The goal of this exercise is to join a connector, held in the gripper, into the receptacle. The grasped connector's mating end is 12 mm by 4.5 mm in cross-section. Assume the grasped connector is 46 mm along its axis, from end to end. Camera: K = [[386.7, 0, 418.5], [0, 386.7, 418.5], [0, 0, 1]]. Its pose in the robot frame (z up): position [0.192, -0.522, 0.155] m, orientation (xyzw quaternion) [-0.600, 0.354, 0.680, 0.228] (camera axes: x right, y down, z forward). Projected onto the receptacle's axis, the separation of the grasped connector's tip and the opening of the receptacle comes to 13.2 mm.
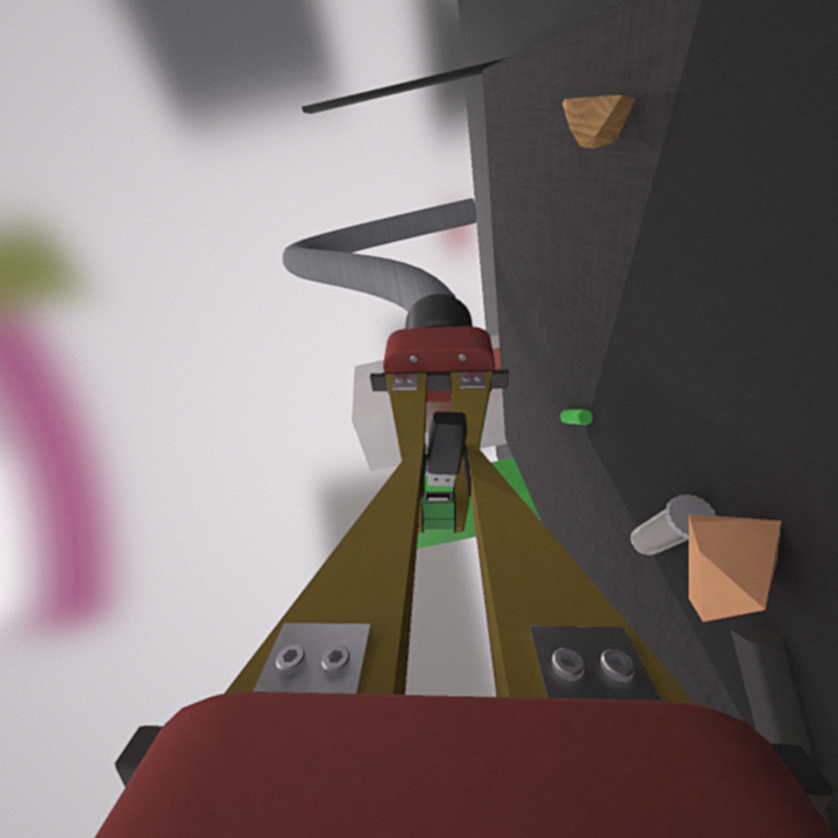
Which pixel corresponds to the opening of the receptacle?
(438, 496)
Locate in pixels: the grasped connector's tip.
(440, 482)
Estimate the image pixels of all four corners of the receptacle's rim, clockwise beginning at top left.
(426, 493), (450, 492), (450, 500), (425, 500)
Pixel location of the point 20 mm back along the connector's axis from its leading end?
(444, 457)
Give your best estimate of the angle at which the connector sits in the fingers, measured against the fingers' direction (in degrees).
62
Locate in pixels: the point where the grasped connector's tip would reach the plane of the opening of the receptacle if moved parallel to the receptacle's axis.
(441, 499)
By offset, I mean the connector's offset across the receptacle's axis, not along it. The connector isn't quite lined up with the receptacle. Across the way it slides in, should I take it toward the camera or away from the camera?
away
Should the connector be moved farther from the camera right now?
Yes
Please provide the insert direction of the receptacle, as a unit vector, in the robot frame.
[-0.99, 0.00, 0.12]
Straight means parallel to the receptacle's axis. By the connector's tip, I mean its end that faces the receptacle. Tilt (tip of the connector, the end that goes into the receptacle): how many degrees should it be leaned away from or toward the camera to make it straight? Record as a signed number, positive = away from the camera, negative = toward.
-7°
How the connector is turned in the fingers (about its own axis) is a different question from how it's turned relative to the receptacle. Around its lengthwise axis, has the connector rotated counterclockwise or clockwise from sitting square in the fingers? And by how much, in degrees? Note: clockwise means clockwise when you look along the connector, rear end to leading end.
0°
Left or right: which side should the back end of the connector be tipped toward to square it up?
Left
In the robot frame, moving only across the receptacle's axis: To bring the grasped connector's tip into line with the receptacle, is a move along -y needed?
No
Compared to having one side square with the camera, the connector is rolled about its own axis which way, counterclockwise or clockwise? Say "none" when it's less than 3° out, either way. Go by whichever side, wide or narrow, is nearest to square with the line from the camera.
Counterclockwise
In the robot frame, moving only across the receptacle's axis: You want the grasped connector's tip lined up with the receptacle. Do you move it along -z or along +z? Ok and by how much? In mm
1.4 mm +z
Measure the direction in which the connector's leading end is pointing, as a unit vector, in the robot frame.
[-0.97, 0.13, 0.19]
